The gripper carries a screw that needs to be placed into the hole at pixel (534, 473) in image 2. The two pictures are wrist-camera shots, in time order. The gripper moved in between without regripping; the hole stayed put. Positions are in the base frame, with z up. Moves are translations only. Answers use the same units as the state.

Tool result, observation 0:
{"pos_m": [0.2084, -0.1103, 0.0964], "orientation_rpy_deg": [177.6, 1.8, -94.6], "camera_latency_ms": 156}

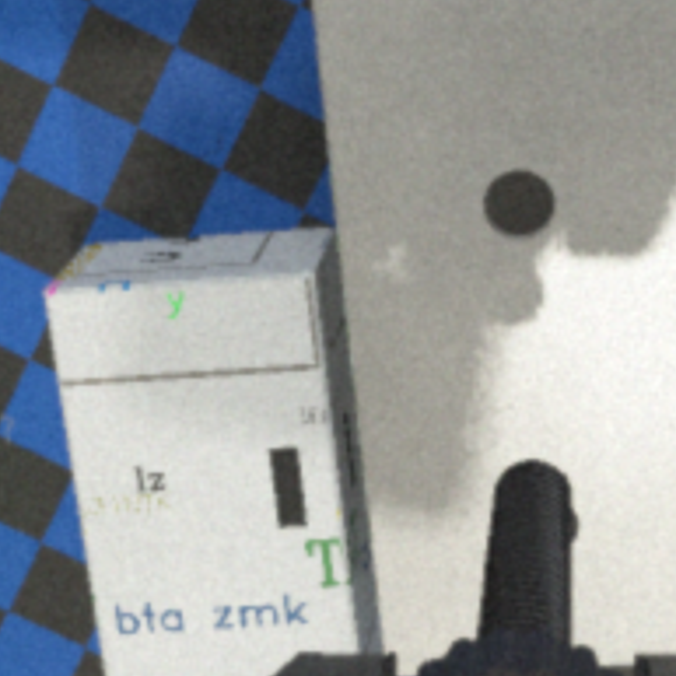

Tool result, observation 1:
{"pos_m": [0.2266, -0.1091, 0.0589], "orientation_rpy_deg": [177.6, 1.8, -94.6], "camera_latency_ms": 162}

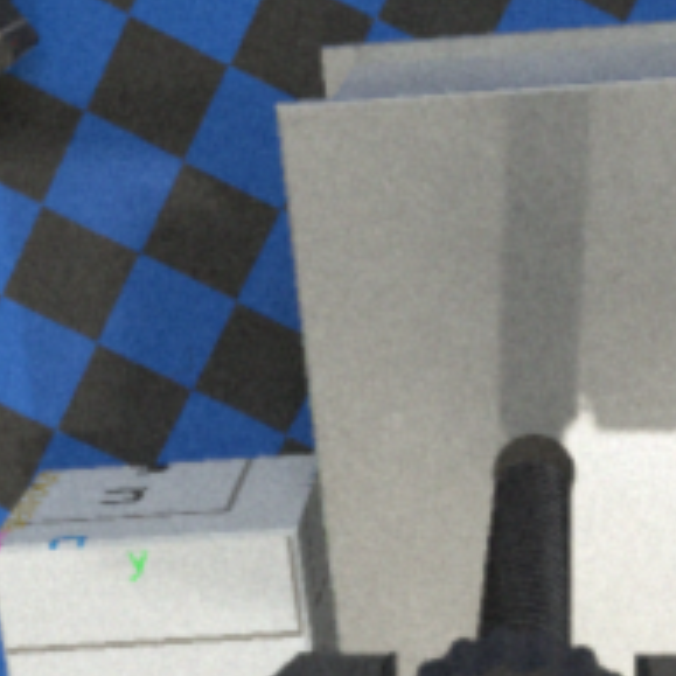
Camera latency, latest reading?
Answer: 162 ms
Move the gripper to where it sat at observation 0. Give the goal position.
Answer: [0.2084, -0.1103, 0.0964]
